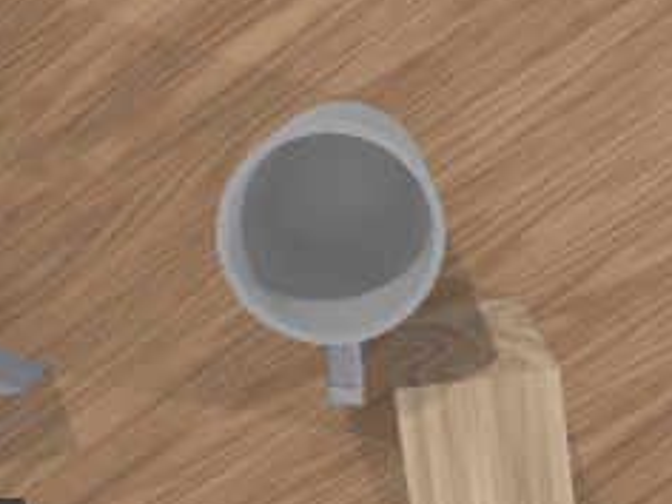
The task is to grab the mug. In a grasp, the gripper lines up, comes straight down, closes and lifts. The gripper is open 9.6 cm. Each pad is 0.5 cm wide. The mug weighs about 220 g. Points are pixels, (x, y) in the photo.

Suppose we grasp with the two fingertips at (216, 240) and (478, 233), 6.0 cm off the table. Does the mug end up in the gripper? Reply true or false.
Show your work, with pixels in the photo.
Way in: clear.
The fingers overlap it by 4.3 cm from their tips.
Width at the pads: 6.9 cm
Once gripped, the pads press on it about 10° from head-on.
Weight: about 220 g
Center of mass: (340, 218), 0.4 cm horizontally from the middle of where it's gripped
The pads can hold that.
Answer: true
